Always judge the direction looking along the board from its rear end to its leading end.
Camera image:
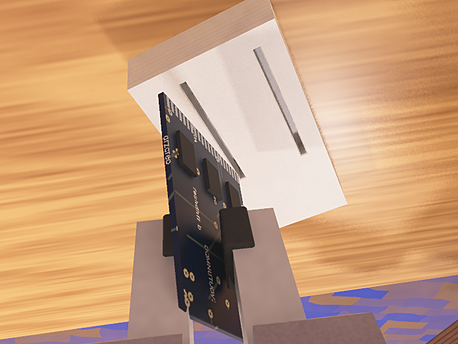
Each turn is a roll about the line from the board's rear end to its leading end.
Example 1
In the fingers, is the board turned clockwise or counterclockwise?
counterclockwise
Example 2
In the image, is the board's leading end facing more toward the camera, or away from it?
away
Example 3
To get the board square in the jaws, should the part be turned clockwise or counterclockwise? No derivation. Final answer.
clockwise
